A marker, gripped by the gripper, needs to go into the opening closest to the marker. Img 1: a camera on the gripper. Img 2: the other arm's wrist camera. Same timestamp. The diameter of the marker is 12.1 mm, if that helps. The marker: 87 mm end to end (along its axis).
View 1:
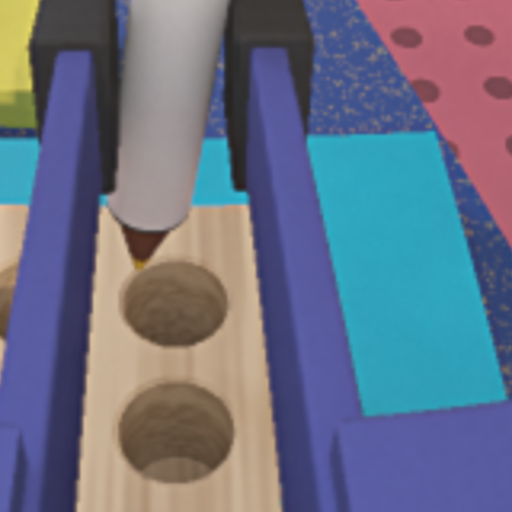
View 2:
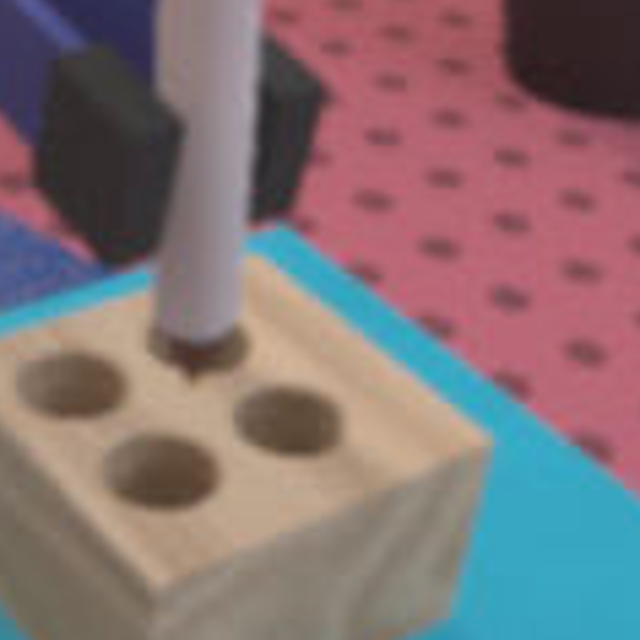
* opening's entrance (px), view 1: (175, 300)
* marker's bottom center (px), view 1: (138, 268)
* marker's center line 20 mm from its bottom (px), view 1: (152, 177)
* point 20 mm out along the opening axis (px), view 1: (174, 229)
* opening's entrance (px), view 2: (160, 468)
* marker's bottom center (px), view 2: (192, 385)
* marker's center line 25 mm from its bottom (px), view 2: (198, 257)
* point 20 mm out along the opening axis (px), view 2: (170, 359)
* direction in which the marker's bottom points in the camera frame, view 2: [-0.01, 0.71, 0.70]
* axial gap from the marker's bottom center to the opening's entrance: 12.1 mm
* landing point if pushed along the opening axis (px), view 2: (185, 449)
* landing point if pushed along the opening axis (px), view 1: (141, 308)

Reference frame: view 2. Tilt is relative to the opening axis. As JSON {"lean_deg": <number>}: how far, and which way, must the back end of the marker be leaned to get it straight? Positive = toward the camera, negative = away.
{"lean_deg": -10}

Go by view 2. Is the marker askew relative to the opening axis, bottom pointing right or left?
right

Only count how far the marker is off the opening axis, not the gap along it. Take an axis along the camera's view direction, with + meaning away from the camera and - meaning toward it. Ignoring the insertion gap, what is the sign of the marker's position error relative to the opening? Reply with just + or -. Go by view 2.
+

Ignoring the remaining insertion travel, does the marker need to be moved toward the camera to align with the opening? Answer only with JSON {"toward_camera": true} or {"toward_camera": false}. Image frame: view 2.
{"toward_camera": true}
